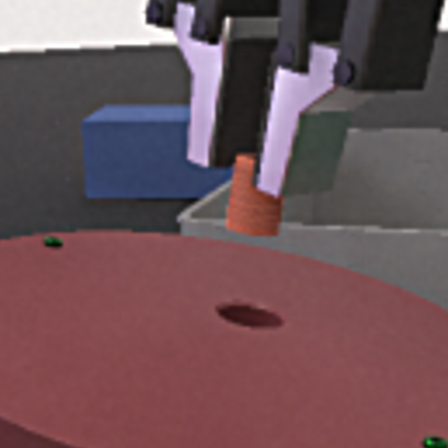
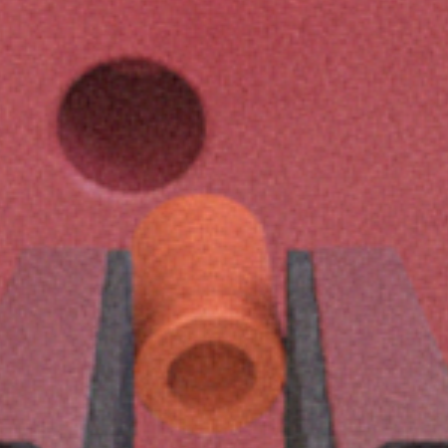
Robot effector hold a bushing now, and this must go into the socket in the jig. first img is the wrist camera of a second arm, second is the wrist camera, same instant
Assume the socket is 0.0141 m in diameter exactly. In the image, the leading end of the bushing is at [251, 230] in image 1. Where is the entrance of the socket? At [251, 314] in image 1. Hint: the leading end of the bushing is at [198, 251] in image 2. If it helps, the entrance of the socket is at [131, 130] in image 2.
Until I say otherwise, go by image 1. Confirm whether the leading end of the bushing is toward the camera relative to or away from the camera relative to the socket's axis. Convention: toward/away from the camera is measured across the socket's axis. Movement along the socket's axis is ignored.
away
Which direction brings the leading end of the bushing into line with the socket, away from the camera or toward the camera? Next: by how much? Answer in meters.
toward, 0.0063 m
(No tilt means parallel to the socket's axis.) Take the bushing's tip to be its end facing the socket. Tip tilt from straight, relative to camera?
6° toward the camera.
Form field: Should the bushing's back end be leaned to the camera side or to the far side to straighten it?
The back end should be leaned 6° to the camera side.
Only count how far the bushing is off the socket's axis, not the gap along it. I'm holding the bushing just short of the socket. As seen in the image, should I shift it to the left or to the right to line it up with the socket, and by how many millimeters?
To the right, 2.8 mm
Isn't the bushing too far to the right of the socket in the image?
No
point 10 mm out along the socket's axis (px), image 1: [258, 270]
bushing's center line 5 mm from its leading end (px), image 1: [255, 207]
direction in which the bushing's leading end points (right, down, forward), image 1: [-0.15, 0.97, 0.17]
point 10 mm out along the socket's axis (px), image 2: [125, 183]
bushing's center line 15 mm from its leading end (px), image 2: [210, 371]
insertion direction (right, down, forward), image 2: [0.00, -0.34, 0.94]
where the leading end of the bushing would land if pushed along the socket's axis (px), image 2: [199, 157]
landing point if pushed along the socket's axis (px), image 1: [240, 302]
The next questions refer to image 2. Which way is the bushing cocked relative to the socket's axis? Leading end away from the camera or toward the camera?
toward
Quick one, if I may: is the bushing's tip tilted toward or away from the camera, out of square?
Toward
